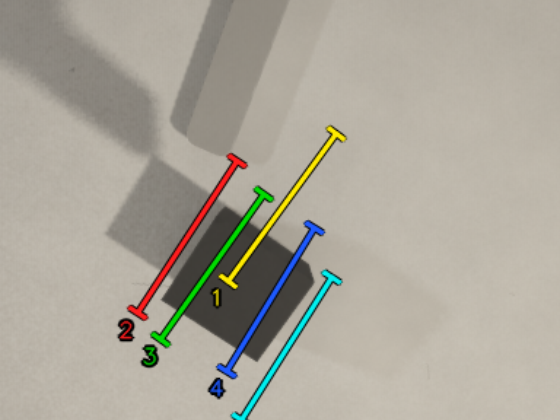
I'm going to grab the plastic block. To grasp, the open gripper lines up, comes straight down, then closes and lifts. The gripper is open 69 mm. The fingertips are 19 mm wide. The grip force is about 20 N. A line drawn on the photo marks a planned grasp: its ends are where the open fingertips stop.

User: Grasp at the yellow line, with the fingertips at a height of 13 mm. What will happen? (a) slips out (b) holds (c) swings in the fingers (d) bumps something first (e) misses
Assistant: d
